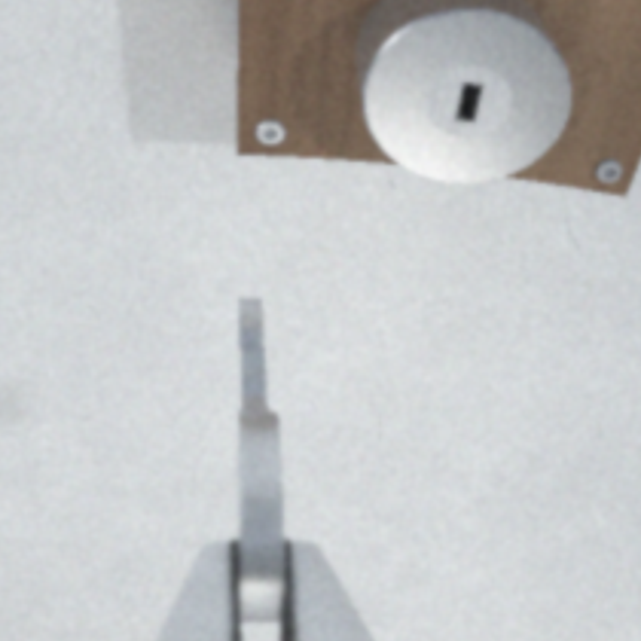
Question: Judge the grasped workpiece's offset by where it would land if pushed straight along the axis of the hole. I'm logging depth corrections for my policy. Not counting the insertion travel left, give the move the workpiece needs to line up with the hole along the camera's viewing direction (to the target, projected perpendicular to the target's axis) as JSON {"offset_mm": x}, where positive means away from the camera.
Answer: {"offset_mm": -4.3}
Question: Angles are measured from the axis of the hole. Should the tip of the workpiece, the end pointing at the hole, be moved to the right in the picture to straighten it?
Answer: Yes
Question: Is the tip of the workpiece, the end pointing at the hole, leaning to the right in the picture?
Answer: No
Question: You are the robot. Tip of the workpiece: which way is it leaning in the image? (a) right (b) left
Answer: b
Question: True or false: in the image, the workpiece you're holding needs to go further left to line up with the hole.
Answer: False
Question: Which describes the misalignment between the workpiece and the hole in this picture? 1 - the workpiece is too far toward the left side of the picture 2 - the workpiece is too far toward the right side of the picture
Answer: 1
